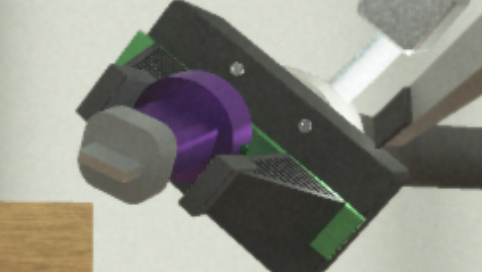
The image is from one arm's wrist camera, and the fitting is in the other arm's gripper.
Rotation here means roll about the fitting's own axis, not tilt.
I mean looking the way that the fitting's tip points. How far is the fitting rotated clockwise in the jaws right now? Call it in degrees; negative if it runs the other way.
18
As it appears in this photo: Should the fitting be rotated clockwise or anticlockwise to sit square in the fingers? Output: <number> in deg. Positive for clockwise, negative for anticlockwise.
18
